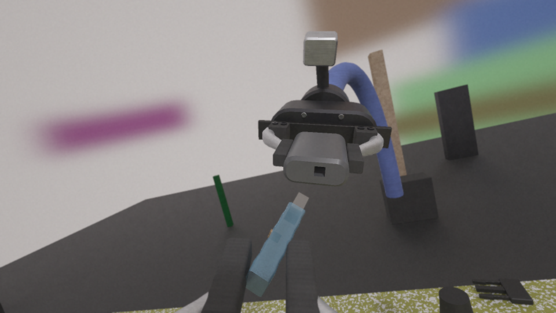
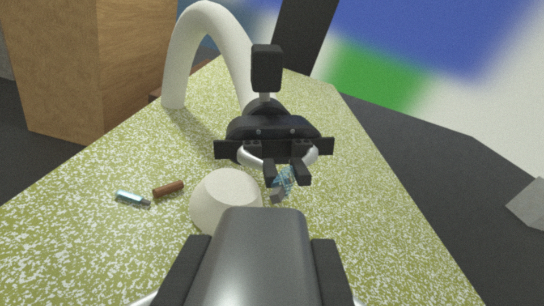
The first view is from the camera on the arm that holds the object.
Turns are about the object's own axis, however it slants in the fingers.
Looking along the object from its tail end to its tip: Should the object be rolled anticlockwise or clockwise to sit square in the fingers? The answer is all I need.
anticlockwise
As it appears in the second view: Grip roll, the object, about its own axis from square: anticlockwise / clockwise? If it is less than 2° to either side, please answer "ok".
anticlockwise
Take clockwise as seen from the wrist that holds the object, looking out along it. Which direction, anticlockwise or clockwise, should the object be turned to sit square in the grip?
anticlockwise
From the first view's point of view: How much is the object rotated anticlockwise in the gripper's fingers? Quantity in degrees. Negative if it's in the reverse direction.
-19.5
